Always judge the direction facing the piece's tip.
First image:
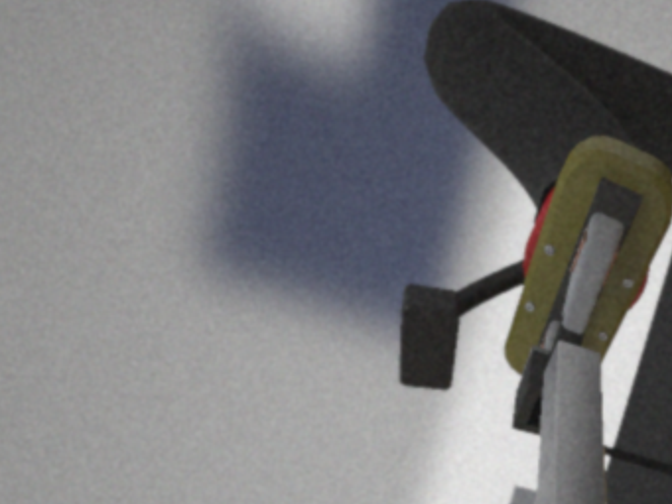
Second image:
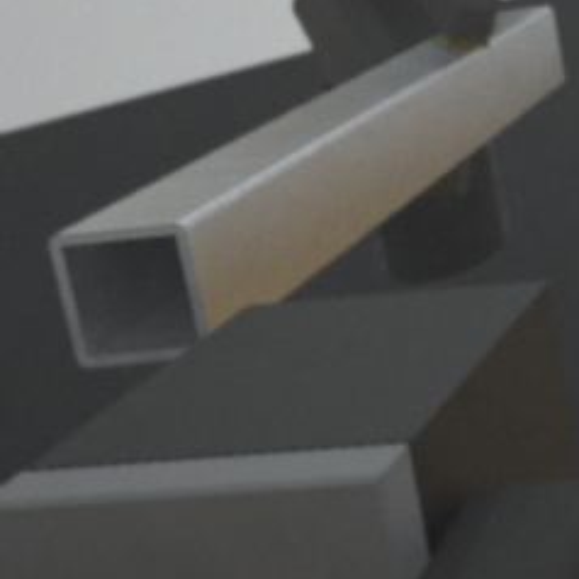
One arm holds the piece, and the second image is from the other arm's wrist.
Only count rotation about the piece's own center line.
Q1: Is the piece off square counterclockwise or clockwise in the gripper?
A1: counterclockwise
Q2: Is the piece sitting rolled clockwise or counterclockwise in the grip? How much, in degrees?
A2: 20° counterclockwise
